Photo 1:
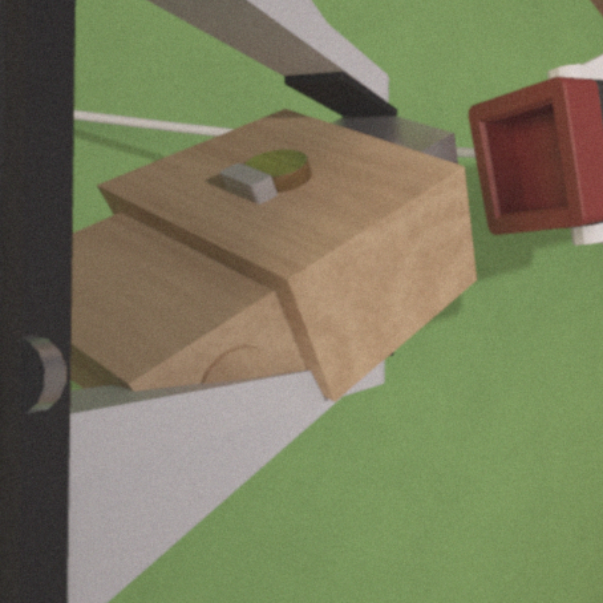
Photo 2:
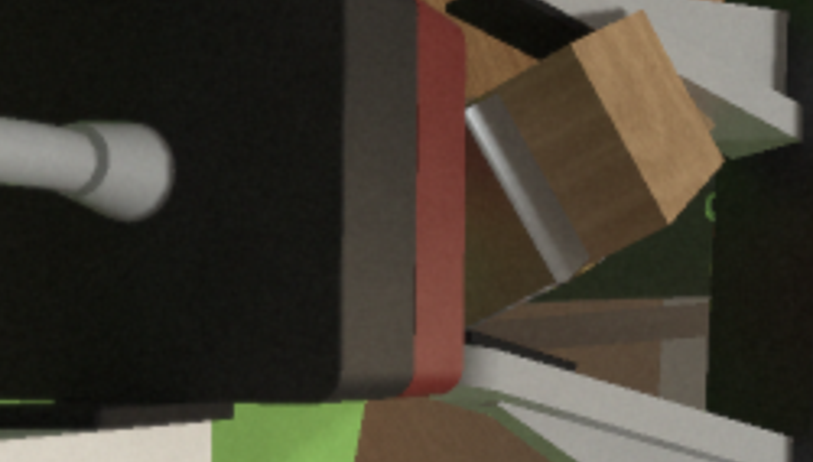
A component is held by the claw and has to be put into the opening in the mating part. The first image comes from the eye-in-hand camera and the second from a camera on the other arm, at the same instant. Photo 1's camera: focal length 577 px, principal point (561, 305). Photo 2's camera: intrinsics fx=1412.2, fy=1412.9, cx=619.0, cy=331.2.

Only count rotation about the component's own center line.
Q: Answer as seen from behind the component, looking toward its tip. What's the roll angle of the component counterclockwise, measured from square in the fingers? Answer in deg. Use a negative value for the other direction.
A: -24
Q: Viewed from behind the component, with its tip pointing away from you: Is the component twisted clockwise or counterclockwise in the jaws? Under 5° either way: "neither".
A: clockwise
